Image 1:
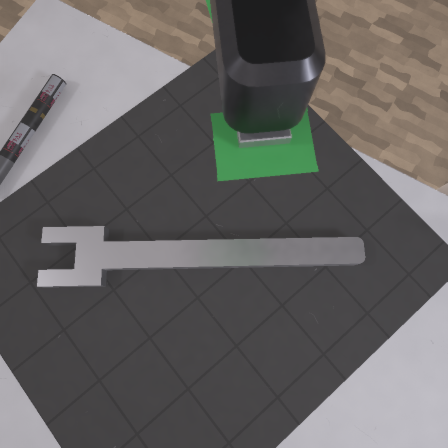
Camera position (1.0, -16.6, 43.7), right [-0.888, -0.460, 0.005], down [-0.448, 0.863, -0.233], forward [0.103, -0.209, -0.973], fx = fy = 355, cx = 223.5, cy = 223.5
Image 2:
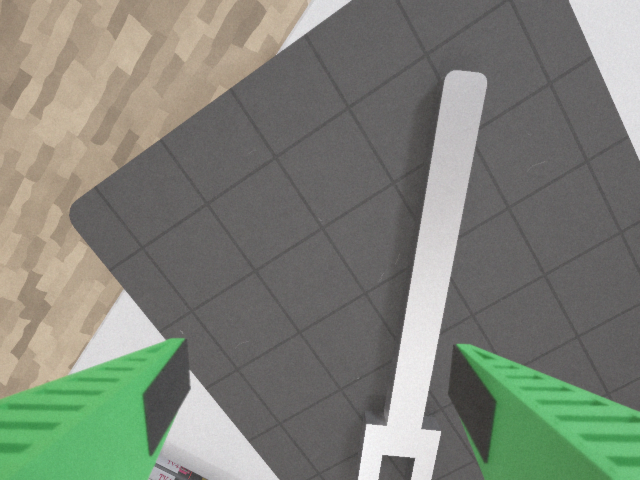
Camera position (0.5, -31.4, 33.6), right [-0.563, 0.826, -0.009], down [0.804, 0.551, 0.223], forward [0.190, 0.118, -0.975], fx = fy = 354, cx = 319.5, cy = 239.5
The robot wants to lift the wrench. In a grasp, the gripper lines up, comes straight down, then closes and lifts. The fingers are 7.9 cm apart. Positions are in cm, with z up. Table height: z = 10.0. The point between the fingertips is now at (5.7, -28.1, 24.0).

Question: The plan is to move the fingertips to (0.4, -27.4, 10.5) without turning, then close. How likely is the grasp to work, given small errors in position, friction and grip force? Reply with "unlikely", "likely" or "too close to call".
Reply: unlikely
